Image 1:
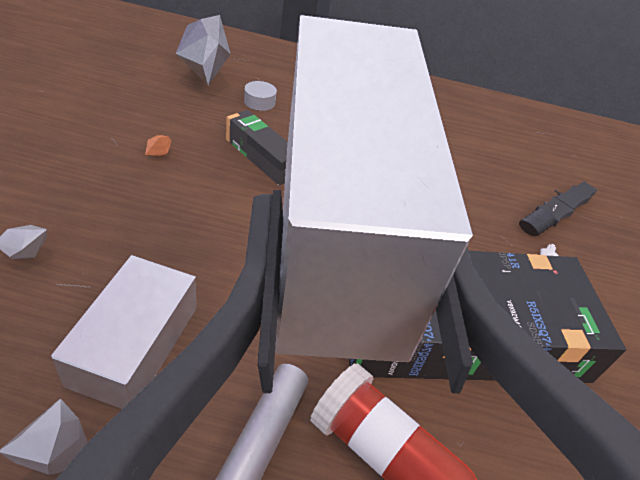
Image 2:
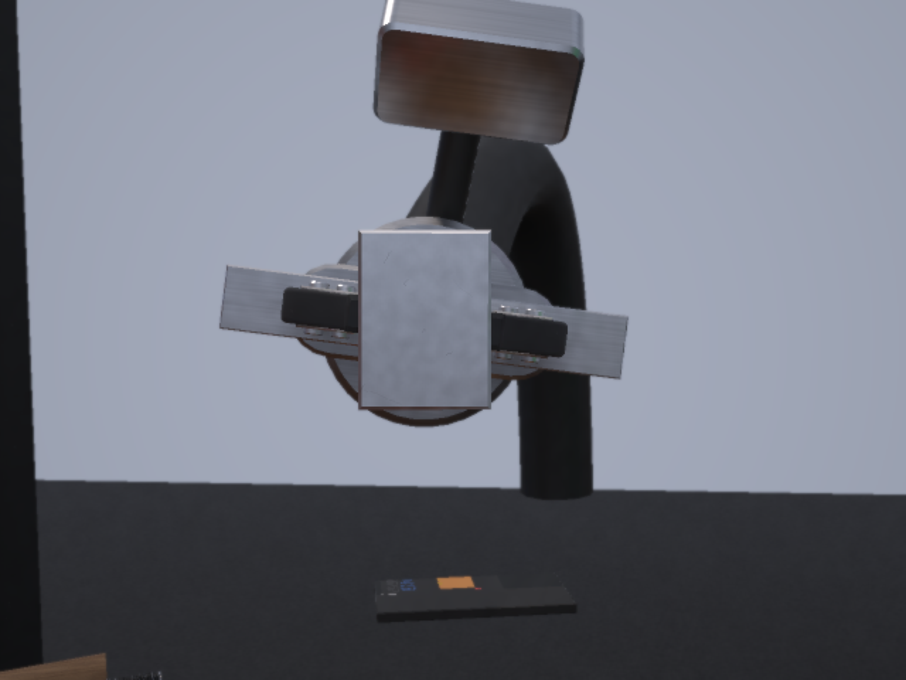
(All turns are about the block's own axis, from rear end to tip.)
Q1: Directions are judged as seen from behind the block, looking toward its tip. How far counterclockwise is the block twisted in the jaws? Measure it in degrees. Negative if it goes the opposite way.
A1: -7
